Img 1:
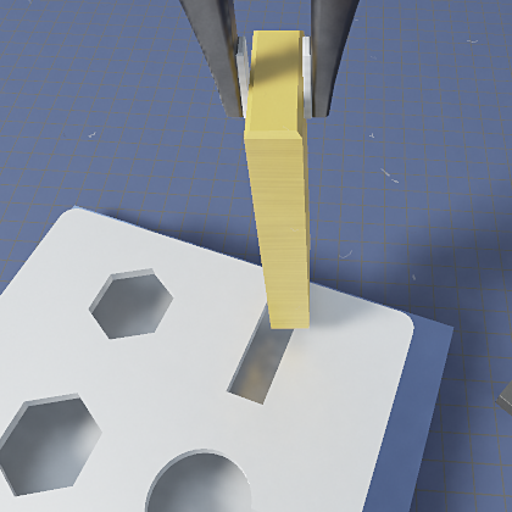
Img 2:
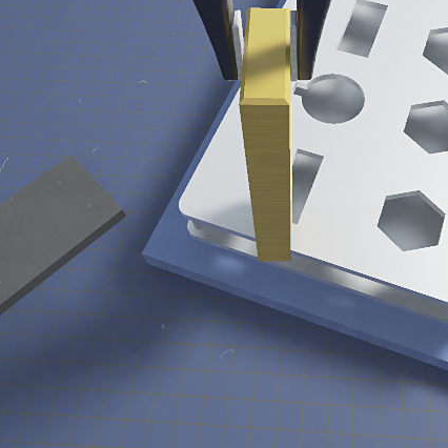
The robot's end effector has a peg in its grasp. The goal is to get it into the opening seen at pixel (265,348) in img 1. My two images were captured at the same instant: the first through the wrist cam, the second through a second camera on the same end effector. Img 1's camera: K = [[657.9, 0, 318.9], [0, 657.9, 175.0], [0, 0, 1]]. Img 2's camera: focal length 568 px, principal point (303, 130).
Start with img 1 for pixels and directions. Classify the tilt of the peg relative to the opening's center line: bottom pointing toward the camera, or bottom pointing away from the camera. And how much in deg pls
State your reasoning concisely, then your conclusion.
If it were straight, the peg would be seen about 30° from end-on
It's seen about 29° from end-on
Its back end leans 30 - 29 = 1° toward the camera, so its bottom points away from the camera
Final answer: away, 1 degree
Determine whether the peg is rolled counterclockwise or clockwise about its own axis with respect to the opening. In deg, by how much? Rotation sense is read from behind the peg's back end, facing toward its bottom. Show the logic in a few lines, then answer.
Across its bottom, its midline runs from (277, 282) to (306, 282)
Matched to the opening, that would run from (278, 278) to (305, 286)
So it's rolled about 20° counterclockwise
Final answer: counterclockwise, 20 degrees
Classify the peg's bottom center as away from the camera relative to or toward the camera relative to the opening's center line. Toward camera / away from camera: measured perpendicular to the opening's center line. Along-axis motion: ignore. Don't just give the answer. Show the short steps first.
Img 1: bottom at (291, 282), opening at (265, 348)
Img 2: bottom at (276, 221), opening at (297, 184)
Let g be the gap along the axis, d the offset away from img 1's camera, and s the offset to the right in img 1
s ≈ 9.9 mm
In img 1 it looks 20.6 mm out along the axis: 0.42 g + 0.91 d - 0.05 s = 20.6
In img 2 it looks -14.0 mm out along the axis: 0.49 g - 0.87 d - 0.04 s = -14.0
Solving: g = 7.4 mm, d = 19.8 mm
Final answer: away
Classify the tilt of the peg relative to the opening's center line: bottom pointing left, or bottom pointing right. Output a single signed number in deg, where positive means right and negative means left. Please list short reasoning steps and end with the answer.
Bottom at (291, 282)
50 mm back along its center line: (285, 195)
If it were straight, that would be at (289, 191)
The difference has a component of 4.7 px left
At about 3.58 px/mm, that's 4.7 / 3.58 = 1.3 mm
Its back end leans asin(1.3 / 50) = 1° that way, so its bottom points right
Final answer: 1
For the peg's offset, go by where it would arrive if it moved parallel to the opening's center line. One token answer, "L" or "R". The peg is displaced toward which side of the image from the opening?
R
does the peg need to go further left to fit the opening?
yes
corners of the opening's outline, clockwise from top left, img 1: (268, 298), (302, 310), (262, 404), (225, 391)
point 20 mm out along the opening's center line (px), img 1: (262, 320)
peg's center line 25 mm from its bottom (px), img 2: (274, 188)
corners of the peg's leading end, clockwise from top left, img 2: (265, 186), (289, 186), (288, 259), (261, 259)
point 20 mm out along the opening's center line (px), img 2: (296, 160)
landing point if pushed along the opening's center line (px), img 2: (277, 229)
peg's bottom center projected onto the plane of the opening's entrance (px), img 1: (291, 293)
